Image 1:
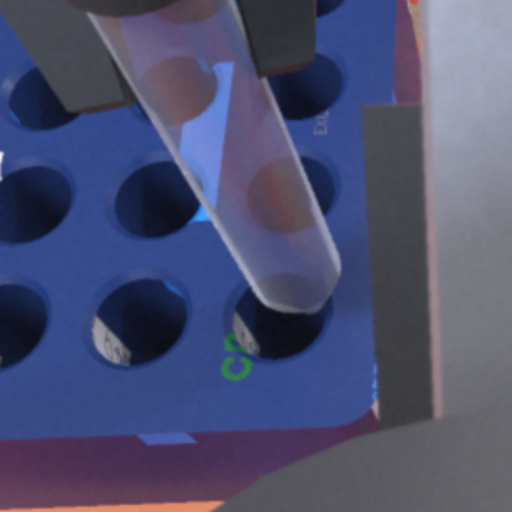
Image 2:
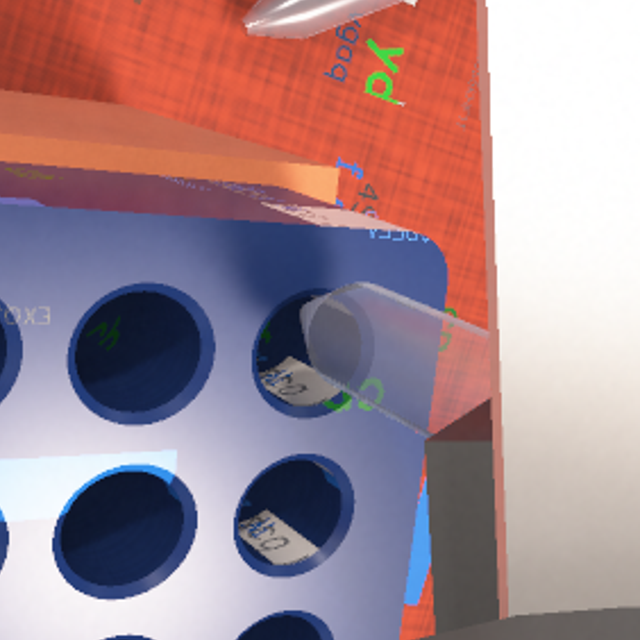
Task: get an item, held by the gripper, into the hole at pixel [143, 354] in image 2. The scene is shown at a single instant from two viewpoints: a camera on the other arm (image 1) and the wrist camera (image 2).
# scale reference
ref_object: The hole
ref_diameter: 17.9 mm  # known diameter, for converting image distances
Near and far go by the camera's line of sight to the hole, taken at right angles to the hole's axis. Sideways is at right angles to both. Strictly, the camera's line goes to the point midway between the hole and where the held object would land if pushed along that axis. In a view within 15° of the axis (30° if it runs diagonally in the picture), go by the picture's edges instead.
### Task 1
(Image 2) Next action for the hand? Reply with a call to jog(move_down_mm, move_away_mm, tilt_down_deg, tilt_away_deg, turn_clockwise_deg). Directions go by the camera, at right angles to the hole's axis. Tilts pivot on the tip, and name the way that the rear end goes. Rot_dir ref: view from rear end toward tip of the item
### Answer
jog(17.1, -19.5, 0, 0, 0)
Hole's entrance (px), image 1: (289, 189)
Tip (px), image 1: (312, 303)
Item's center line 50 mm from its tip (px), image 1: (244, 167)
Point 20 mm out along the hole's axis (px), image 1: (265, 136)
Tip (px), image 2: (311, 313)
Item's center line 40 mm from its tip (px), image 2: (453, 382)
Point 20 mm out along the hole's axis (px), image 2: (201, 392)
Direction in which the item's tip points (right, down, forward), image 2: [-0.64, -0.25, 0.72]
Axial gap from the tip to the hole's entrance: 0 mm
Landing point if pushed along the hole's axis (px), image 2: (311, 313)
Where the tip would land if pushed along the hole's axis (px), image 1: (312, 303)

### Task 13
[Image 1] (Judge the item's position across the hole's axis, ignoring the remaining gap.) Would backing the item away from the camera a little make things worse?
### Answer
No

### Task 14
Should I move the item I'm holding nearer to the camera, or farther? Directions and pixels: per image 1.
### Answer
I should move it farther.

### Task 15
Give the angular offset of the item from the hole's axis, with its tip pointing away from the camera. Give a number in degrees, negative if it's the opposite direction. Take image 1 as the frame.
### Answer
-0.2
